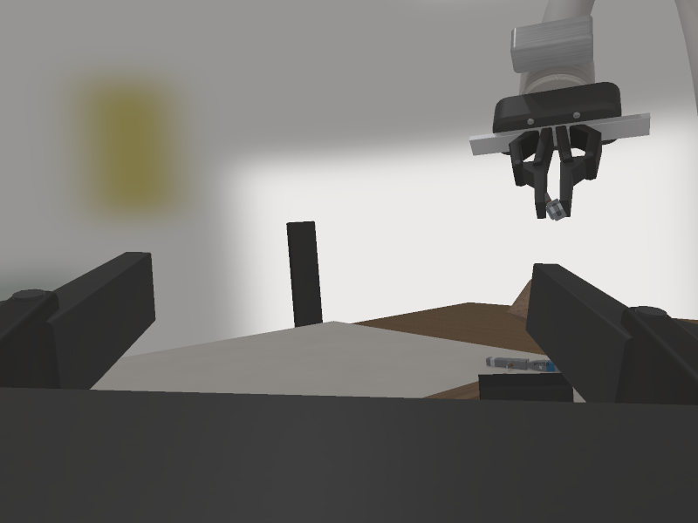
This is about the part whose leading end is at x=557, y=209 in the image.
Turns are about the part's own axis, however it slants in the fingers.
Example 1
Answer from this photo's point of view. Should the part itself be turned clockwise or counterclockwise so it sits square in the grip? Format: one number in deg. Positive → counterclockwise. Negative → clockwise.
-24

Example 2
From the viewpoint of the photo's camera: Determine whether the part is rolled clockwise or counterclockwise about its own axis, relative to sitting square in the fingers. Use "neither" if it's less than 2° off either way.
counterclockwise

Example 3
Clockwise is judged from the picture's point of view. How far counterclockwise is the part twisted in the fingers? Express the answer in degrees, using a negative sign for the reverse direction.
24

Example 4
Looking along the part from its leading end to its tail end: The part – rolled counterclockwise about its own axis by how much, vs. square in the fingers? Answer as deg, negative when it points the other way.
24
